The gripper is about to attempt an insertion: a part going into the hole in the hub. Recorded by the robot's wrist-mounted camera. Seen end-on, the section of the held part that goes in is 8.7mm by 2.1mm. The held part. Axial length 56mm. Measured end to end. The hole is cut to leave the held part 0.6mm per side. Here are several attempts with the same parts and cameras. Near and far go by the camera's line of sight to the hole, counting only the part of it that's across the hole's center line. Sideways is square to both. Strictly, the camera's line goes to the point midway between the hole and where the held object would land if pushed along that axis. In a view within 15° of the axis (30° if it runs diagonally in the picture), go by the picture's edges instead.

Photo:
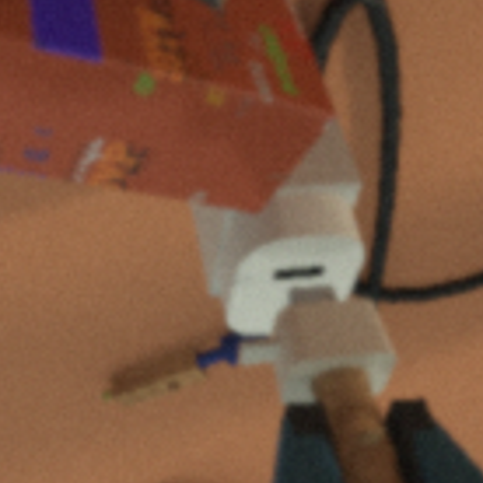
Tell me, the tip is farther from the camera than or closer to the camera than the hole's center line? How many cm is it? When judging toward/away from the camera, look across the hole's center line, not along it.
Closer, 0.35 cm
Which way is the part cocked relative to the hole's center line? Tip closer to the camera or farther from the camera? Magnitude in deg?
Farther, 7°
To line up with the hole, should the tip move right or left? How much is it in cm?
Left, 0.11 cm
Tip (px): (309, 289)

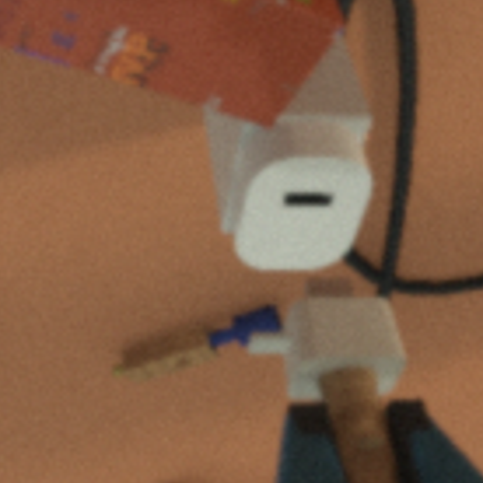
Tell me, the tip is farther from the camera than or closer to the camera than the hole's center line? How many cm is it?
0.00 cm
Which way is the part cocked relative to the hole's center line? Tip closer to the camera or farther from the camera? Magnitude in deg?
0°
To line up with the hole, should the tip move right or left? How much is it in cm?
0.00 cm
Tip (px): (327, 282)

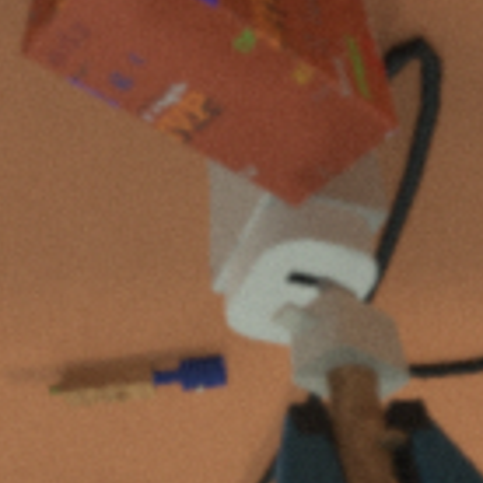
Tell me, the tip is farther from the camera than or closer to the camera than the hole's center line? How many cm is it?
Closer, 0.79 cm
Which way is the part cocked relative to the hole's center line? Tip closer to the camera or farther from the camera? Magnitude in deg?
Farther, 2°
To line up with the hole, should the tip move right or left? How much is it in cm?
Left, 0.49 cm
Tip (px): (336, 286)
